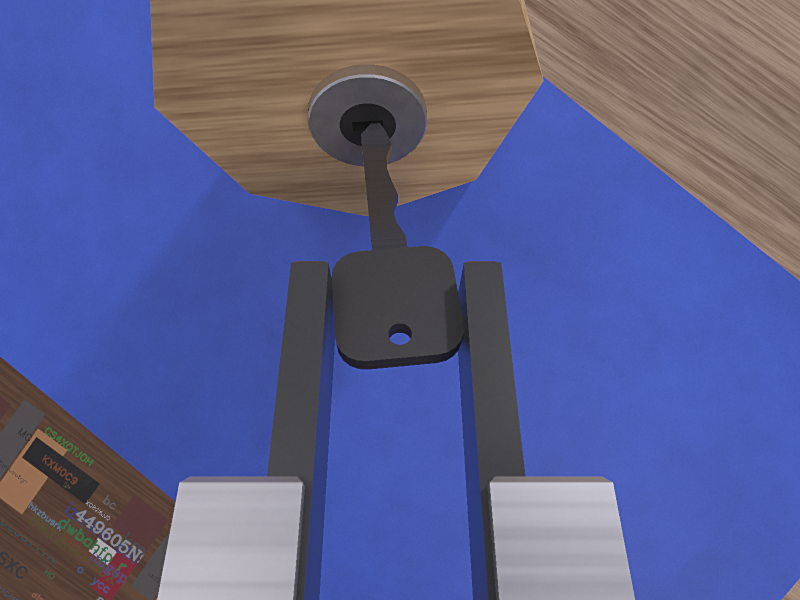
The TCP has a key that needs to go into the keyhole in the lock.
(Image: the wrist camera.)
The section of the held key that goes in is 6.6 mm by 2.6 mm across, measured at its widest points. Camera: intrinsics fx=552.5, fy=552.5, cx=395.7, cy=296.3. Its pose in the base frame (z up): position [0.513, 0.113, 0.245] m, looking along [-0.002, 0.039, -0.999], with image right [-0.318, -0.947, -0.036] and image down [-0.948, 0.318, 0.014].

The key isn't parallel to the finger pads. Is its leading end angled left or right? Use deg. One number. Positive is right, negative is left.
-6

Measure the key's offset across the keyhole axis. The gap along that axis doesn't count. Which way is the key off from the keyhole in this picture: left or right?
right

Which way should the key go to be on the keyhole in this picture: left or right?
left

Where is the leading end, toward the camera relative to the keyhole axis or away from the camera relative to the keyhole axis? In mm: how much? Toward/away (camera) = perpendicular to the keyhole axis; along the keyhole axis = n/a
Toward, 2 mm

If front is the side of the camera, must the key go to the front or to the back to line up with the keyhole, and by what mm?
To the back, 2 mm.

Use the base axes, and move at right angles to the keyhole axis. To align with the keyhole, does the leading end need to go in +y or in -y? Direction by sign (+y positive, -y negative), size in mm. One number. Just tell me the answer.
2

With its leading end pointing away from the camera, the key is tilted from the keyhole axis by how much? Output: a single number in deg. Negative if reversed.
0

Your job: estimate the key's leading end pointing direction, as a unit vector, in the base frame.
[0.85, -0.16, -0.51]

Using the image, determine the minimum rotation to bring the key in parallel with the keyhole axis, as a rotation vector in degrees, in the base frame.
[-2, 0, -4]

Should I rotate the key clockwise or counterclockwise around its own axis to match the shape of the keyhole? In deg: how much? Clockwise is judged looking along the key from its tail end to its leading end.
Counterclockwise, 3°

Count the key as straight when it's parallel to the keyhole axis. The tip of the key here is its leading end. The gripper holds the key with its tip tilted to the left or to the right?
The tip is tilted to the left.

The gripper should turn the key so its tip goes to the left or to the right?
So the tip goes to the right.

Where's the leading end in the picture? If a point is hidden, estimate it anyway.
[375, 128]

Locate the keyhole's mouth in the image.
[367, 125]

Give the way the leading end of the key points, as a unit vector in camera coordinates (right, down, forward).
[-0.10, -0.86, 0.50]

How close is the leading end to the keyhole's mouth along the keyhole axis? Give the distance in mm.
2 mm

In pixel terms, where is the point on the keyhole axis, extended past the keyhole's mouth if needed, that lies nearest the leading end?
[367, 134]
